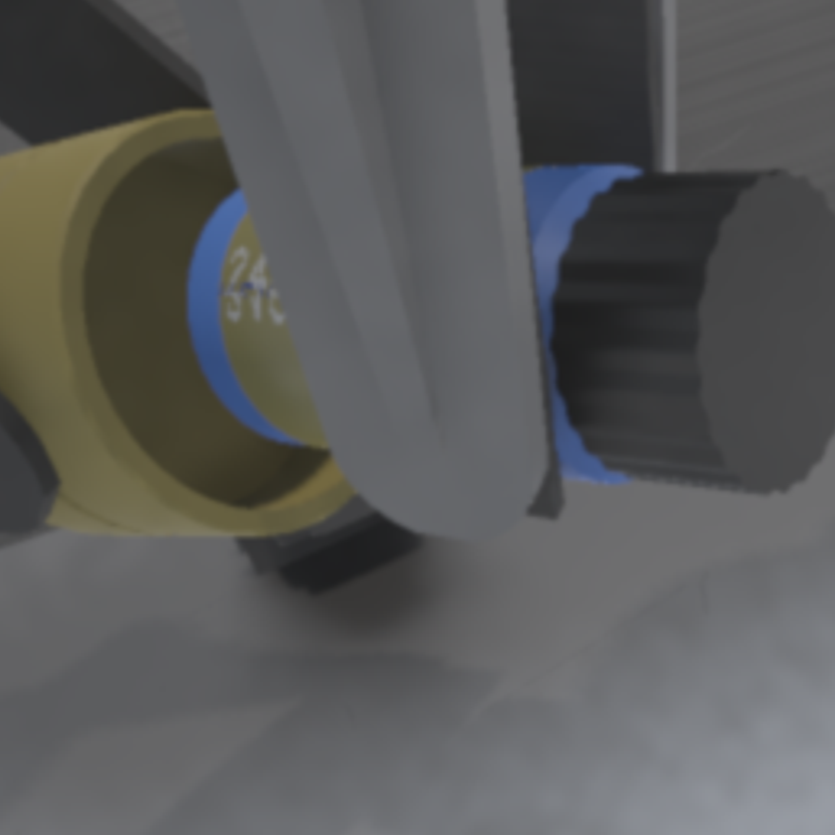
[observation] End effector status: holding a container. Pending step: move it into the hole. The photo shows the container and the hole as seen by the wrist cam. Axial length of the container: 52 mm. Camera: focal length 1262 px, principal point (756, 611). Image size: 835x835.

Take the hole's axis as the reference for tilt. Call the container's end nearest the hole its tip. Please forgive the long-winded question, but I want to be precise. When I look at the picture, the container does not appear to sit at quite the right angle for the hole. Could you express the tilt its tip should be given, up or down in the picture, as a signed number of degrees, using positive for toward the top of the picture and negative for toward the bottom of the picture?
-7°
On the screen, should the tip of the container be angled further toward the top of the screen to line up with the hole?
No
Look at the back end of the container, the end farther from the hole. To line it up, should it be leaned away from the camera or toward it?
Away
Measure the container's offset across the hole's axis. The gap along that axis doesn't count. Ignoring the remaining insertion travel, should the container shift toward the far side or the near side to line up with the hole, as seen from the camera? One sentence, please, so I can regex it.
It should shift toward the near side.
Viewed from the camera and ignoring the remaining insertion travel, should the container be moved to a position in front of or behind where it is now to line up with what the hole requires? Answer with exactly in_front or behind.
in_front
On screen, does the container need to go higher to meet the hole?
No
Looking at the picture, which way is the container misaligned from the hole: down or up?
Up
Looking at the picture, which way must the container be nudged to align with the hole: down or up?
Down
